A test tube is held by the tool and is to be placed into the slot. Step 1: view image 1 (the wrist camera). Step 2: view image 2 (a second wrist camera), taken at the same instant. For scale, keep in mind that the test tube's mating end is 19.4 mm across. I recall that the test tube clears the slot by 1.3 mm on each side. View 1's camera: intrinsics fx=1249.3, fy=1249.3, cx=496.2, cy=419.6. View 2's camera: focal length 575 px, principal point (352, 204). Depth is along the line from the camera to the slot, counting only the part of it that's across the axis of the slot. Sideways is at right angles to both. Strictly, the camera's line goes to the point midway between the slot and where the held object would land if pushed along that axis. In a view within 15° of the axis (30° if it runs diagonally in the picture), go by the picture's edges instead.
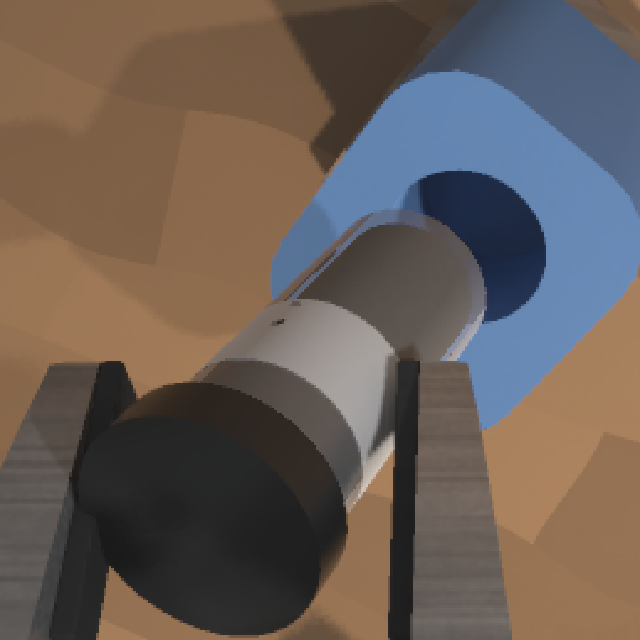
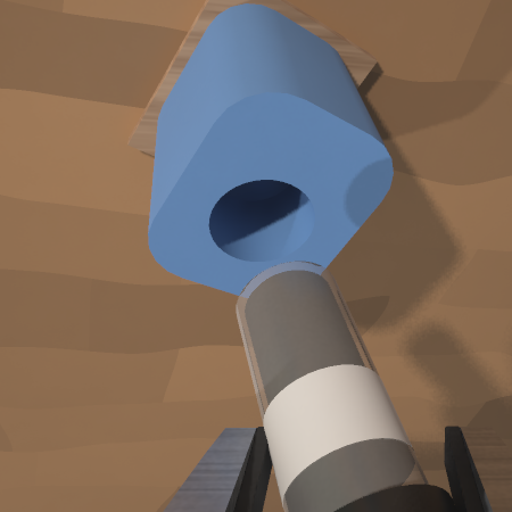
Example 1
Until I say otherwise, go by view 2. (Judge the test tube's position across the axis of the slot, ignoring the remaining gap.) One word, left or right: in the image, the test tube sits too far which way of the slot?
right
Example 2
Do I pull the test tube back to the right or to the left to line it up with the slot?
left
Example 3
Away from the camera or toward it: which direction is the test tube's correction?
Toward the camera.
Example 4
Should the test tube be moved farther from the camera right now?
No
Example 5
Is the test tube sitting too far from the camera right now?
Yes
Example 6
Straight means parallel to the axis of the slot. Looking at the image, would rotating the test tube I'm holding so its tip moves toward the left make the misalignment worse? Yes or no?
Yes
